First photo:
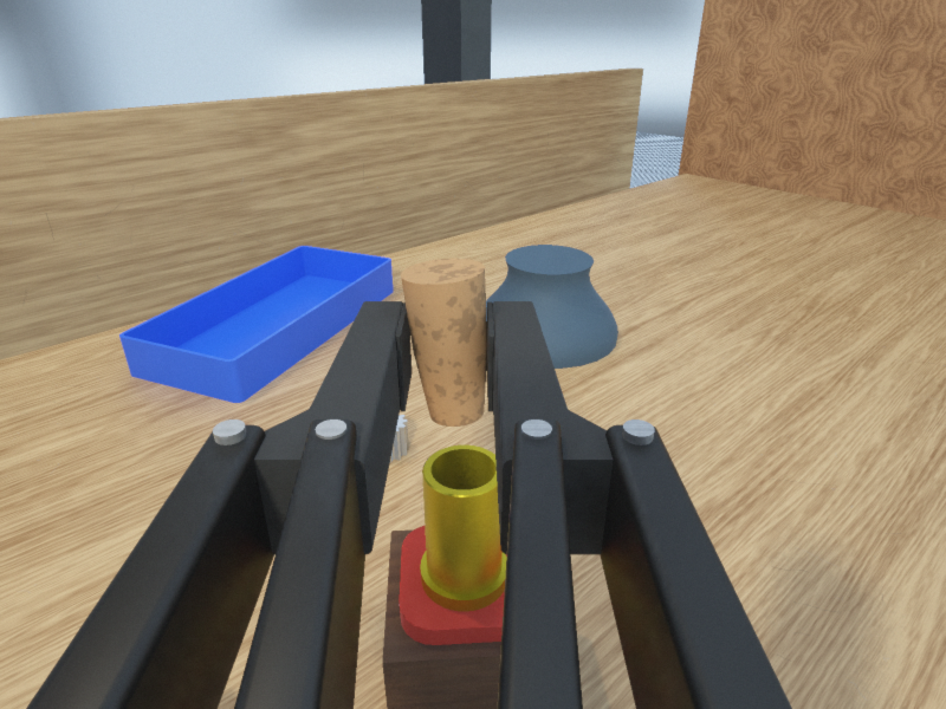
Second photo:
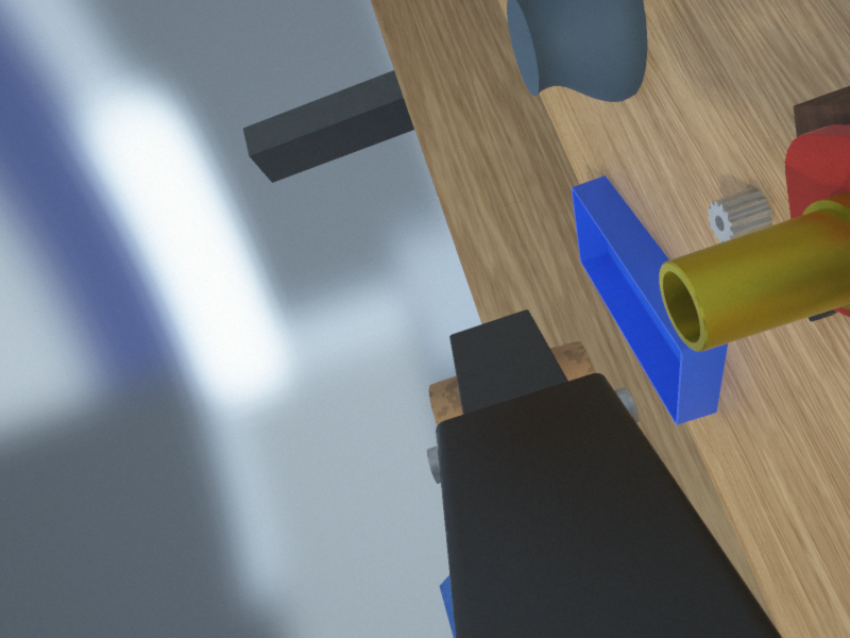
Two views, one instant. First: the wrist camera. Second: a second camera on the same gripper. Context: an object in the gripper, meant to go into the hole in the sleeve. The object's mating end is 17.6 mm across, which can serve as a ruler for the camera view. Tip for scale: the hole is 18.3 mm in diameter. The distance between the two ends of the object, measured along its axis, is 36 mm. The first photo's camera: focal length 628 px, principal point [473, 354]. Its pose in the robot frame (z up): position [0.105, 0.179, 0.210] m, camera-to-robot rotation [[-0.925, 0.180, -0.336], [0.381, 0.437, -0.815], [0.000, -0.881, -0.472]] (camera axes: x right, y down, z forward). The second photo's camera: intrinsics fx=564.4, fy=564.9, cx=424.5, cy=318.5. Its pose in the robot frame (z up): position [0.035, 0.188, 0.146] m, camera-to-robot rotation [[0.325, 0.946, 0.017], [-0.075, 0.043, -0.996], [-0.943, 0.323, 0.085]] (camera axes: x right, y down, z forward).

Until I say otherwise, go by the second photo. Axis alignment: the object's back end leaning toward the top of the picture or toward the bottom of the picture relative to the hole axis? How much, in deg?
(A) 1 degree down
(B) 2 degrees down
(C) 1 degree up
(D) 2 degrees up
B

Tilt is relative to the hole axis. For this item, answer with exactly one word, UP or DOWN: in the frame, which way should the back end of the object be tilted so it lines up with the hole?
UP

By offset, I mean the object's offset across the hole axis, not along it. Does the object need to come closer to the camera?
No.

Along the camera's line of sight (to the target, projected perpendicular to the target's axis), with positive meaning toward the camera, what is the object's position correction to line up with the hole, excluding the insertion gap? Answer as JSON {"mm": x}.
{"mm": -8.9}

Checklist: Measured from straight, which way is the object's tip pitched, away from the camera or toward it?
The tip is pitched 5° toward the camera.

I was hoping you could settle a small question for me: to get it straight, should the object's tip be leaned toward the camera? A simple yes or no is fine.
No

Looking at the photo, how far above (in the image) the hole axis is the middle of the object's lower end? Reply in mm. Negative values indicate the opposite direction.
-7.0

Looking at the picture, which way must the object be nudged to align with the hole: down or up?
Up
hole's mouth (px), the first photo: [463, 468]
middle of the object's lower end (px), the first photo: [457, 412]
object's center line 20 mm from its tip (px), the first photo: [449, 338]
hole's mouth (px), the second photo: [680, 307]
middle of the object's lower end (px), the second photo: [591, 367]
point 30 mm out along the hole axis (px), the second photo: [560, 346]
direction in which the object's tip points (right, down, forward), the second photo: [0.92, -0.36, -0.17]
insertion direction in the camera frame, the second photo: [0.94, -0.32, -0.08]
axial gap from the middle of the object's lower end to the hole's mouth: 26.3 mm
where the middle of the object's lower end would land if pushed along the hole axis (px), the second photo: [704, 330]
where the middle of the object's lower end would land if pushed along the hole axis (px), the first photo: [458, 495]
